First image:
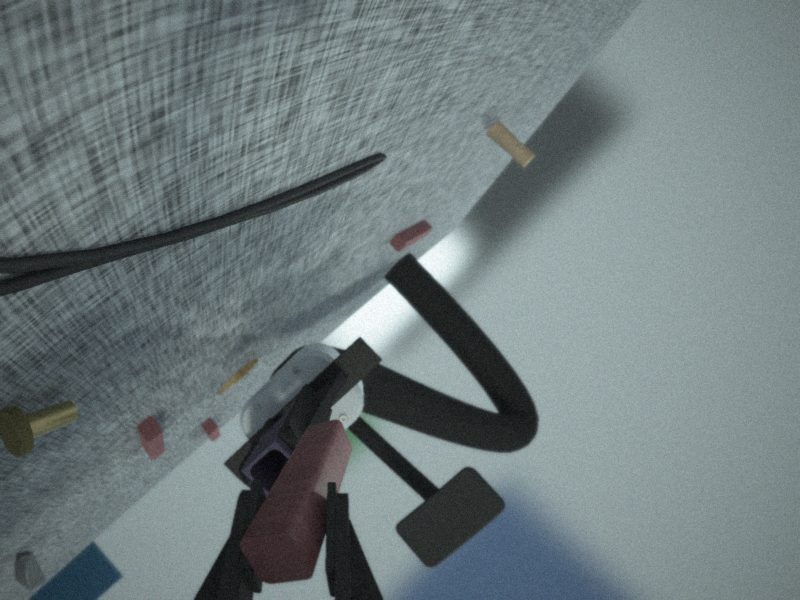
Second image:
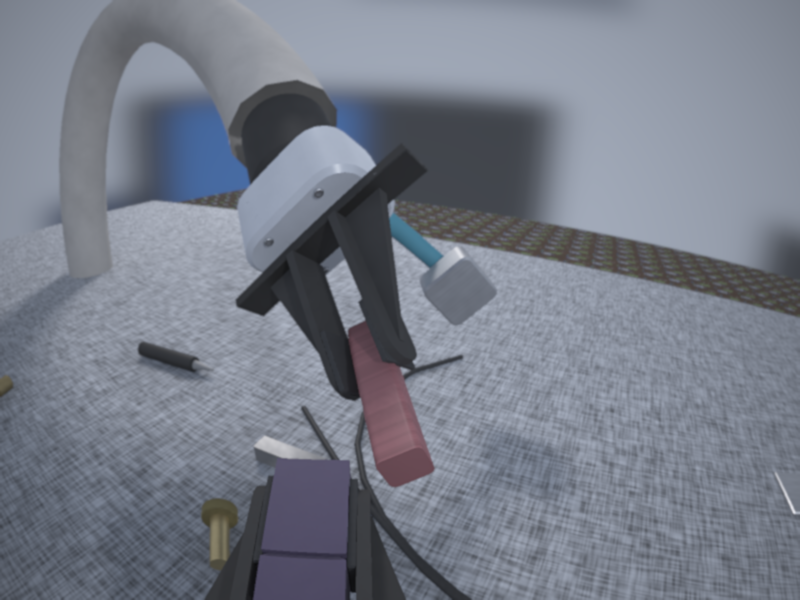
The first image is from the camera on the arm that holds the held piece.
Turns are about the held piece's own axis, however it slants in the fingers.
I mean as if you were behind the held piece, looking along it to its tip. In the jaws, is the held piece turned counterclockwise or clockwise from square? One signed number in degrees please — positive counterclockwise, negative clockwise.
21
